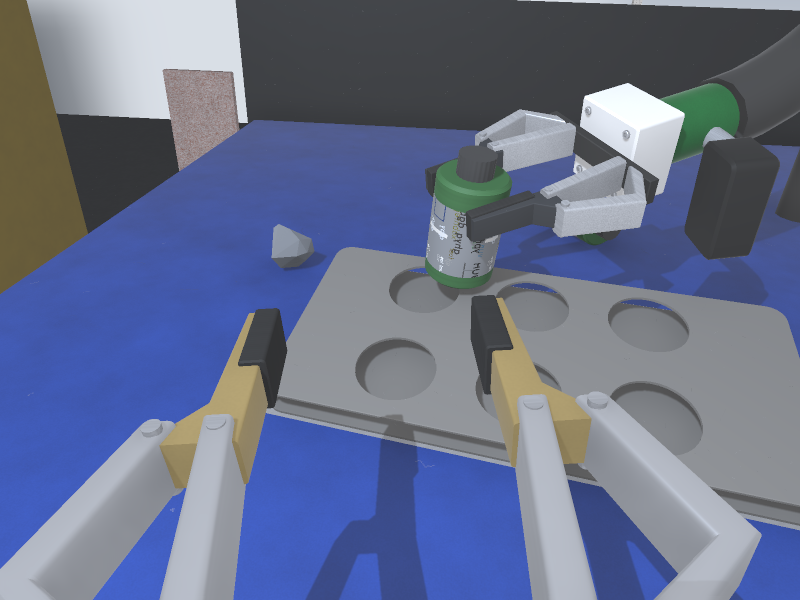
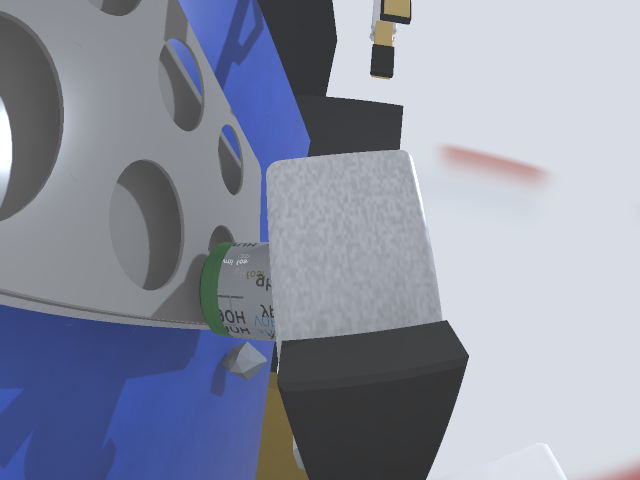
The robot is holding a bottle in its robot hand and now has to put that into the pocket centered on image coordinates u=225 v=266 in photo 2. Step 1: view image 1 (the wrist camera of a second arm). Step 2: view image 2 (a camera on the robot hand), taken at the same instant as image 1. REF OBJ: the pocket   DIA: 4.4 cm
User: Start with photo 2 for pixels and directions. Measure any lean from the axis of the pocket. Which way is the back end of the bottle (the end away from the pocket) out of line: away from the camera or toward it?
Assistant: Toward it
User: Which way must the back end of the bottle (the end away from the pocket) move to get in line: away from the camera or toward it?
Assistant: Away from the camera
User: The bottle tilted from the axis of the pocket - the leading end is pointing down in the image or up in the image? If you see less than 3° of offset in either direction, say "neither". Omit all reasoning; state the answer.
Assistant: up
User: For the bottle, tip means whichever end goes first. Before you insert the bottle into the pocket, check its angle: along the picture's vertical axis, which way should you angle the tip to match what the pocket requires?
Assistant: Down
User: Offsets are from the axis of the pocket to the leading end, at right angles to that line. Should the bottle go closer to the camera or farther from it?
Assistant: Farther
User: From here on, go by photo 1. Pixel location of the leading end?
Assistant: (457, 270)
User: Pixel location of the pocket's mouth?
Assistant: (424, 288)
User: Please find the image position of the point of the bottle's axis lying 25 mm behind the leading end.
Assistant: (463, 236)
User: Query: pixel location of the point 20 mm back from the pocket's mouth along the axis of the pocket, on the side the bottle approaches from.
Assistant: (424, 263)
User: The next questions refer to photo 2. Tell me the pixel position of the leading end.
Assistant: (221, 289)
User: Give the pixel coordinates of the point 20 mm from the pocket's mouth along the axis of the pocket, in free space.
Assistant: (261, 264)
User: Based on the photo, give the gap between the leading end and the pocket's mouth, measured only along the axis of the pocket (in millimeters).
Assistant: 6
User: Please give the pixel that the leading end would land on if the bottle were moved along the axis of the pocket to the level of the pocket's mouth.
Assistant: (209, 289)
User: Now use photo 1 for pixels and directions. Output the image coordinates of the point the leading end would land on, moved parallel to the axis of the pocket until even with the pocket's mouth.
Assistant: (457, 277)
